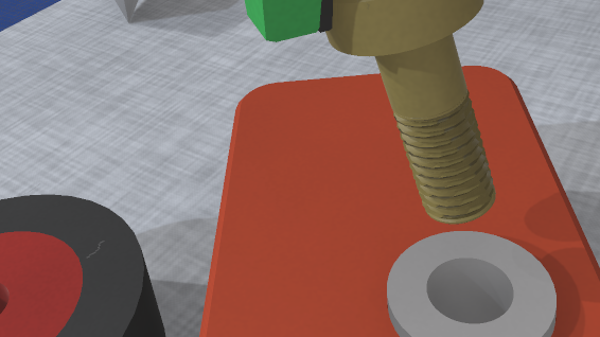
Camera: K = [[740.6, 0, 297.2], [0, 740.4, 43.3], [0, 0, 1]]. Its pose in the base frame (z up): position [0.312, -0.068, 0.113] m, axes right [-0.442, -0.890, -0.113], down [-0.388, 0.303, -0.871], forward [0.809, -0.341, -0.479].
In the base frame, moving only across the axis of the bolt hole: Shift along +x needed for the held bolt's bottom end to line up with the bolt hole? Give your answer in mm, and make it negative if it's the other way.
-6.4
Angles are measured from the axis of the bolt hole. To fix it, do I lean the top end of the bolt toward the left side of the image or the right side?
Right side
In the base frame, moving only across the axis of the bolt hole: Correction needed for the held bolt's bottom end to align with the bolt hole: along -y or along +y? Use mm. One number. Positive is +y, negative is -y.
3.4
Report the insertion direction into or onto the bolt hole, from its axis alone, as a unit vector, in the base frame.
[0.00, 0.00, -1.00]
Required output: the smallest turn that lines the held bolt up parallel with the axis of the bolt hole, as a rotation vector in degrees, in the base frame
[9, -9, 0]
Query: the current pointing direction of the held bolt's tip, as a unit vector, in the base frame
[-0.15, -0.16, -0.98]
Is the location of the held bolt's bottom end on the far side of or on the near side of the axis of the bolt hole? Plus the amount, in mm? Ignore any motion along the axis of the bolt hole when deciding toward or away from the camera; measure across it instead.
far side, 7.2 mm
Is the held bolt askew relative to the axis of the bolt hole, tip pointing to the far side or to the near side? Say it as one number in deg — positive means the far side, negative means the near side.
-1.2
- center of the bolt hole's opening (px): (469, 289)
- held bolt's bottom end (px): (460, 200)
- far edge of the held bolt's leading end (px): (460, 178)
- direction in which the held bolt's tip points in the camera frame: [0.32, 0.86, 0.40]
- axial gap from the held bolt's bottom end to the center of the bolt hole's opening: 8.8 mm
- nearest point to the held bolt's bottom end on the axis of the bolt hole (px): (469, 239)
